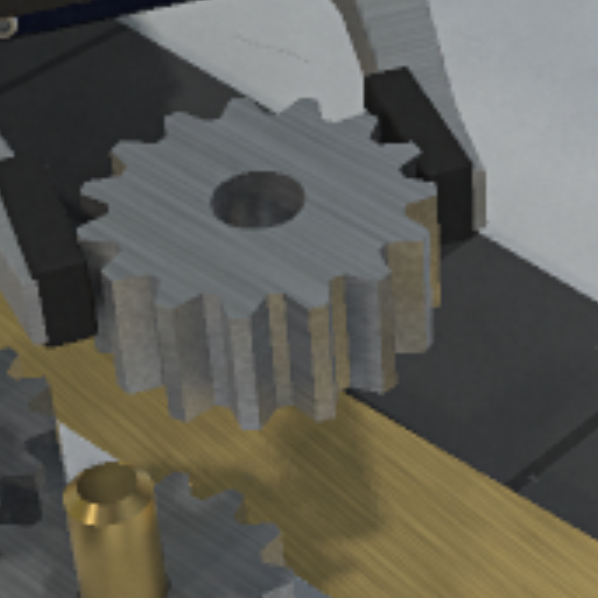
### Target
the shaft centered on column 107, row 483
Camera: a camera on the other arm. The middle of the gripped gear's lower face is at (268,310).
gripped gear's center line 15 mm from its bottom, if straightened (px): (260,224)
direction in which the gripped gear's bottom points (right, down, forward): [-0.03, 0.79, 0.61]
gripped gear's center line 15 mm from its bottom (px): (260,224)
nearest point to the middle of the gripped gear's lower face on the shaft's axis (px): (93,398)
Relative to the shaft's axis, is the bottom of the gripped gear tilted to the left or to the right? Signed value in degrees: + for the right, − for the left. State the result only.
0
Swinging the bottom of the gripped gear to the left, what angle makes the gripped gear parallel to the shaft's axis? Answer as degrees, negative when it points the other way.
0
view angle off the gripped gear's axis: 49 degrees
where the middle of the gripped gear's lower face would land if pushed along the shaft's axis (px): (276,394)
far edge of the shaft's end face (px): (105,462)
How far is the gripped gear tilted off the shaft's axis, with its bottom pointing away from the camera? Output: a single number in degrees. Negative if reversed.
0
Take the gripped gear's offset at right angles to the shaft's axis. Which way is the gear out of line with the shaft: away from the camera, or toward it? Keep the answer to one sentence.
It is out of line away from the camera.
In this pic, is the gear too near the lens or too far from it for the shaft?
Too far
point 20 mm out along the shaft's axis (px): (88,372)
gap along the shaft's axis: 15.5 mm
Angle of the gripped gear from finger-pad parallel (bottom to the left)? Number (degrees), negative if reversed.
0
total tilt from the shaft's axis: 0 degrees
